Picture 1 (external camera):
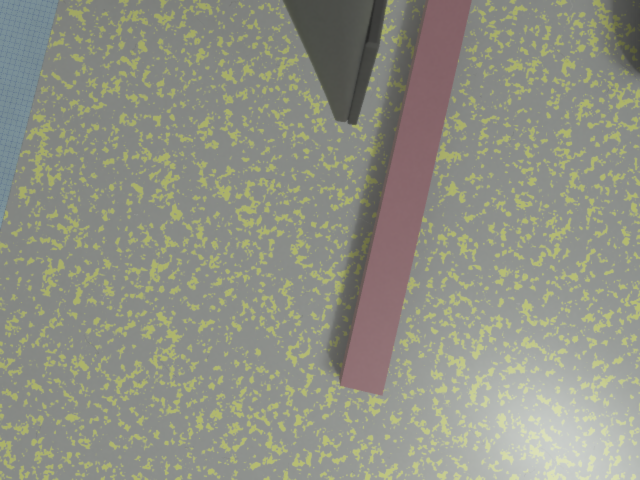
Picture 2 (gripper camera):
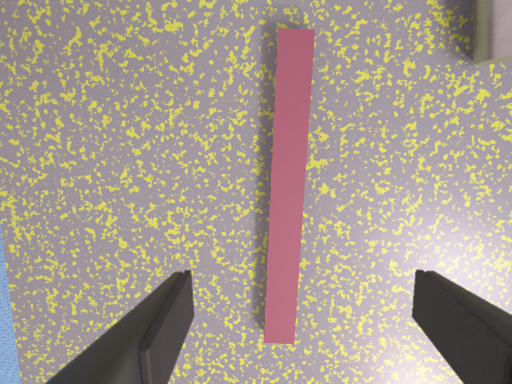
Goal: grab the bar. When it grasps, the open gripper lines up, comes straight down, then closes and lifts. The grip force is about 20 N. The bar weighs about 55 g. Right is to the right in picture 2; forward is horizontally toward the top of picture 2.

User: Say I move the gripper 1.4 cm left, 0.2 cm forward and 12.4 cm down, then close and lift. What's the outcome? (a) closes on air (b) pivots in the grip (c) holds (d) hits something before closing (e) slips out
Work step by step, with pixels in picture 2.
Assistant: Open fingertips: (214, 200) and (311, 199)
Their height above the table: 0.7 cm
Way in: clear.
The fingers overlap it by 0.5 cm from their tips.
Width at the pads: 2.2 cm
Once gripped, the pads press on it head-on.
Weight: about 55 g
Center of mass: (286, 200), 0.0 cm horizontally from the middle of where it's gripped
The pads can hold that.
Answer: c

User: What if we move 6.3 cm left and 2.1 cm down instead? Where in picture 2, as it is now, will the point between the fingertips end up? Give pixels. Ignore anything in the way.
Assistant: (132, 262)

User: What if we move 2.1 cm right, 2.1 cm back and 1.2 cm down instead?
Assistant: (353, 330)
